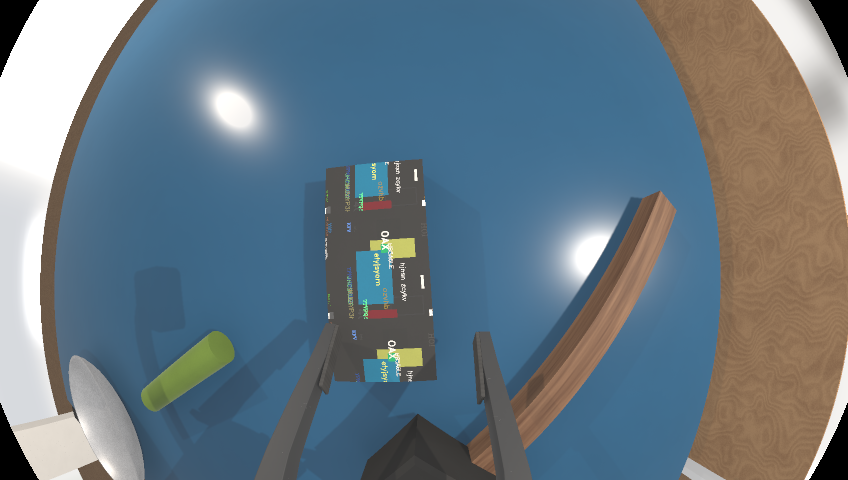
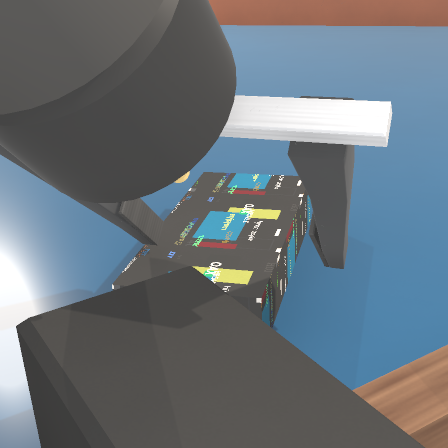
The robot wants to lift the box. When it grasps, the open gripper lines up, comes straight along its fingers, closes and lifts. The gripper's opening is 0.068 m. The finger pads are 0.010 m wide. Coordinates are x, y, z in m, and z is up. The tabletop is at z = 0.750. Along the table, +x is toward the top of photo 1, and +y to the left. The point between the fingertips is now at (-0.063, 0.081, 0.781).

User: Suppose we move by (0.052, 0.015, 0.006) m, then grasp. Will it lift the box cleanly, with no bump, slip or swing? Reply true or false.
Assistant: false

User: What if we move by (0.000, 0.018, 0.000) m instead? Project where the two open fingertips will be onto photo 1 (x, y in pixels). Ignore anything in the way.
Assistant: (310, 327) and (439, 337)

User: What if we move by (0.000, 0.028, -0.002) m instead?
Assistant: (294, 324) and (418, 336)

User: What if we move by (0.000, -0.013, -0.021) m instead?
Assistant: (374, 325) and (490, 329)

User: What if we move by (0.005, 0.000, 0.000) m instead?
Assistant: (340, 319) and (474, 326)
